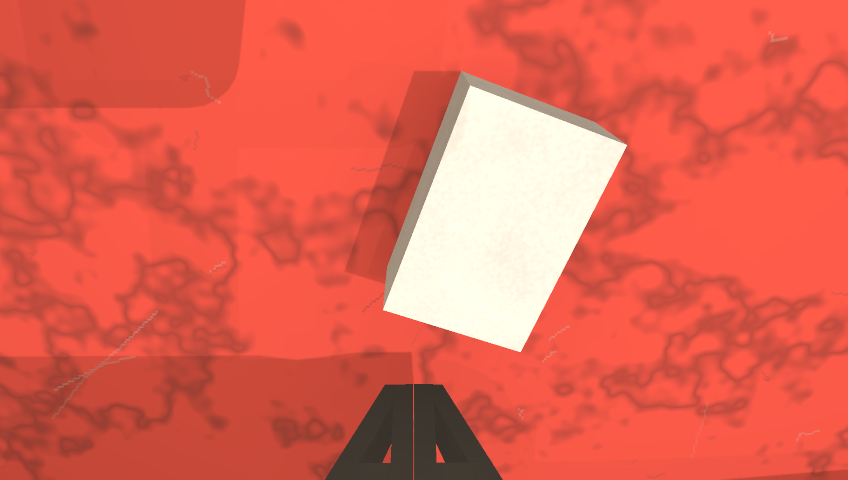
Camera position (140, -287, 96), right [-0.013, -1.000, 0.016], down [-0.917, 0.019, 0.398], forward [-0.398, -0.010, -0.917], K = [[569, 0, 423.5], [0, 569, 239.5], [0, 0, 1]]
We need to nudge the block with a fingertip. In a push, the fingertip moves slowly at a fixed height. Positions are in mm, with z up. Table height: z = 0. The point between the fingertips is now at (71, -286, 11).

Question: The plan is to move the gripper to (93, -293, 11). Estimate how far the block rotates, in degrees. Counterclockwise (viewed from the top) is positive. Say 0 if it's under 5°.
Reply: 0

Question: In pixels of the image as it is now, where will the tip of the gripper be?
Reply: (450, 294)

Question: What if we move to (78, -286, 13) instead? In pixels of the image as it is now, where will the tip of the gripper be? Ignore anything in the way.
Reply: (412, 376)

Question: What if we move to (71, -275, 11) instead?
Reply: (355, 401)
